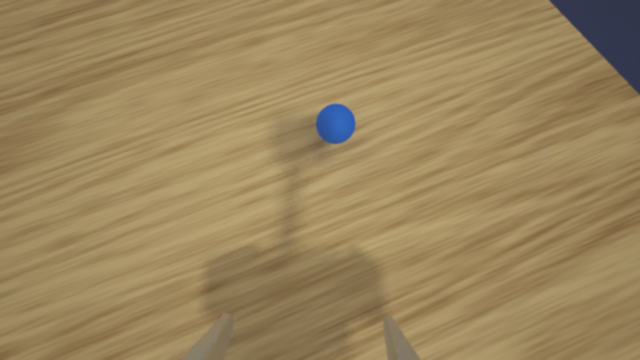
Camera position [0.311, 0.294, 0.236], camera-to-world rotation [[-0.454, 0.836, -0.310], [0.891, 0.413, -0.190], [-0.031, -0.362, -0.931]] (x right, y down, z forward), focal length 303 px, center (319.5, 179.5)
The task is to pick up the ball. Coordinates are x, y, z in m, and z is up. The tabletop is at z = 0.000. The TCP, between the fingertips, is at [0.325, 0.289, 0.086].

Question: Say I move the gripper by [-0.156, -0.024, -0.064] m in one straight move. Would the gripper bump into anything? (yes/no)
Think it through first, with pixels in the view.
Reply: Path of the gripper's tip: [307, 321] to [375, 115]
Height above the table: 0.086 m to 0.022 m
After 0.154 m, a finger hits the ball at [328, 124].
Answer: yes
